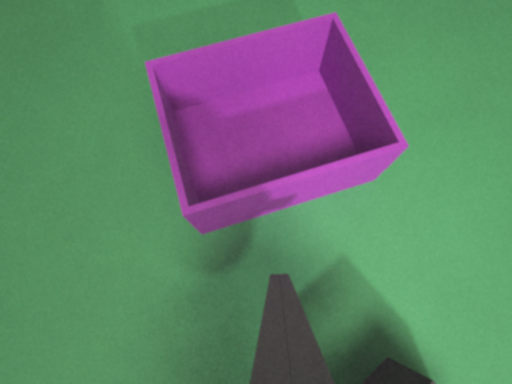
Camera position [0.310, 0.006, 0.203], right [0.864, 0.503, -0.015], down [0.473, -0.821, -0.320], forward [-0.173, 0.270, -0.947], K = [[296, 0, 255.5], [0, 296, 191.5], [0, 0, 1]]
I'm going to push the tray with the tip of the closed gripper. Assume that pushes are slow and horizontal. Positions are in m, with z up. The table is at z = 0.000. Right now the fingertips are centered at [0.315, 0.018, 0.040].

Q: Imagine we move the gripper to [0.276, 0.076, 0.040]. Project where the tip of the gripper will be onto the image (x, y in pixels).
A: [270, 156]

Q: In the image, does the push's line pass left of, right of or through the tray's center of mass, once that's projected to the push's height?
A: Through it

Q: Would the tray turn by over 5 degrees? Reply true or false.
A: false

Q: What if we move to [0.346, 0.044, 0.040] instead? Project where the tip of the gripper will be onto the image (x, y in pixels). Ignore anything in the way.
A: [354, 263]

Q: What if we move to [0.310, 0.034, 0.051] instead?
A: [287, 243]

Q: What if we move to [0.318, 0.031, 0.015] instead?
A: [292, 262]

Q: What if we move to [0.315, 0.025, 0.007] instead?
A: [281, 269]

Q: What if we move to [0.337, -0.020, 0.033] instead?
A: [281, 367]

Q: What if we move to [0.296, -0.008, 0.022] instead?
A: [226, 302]
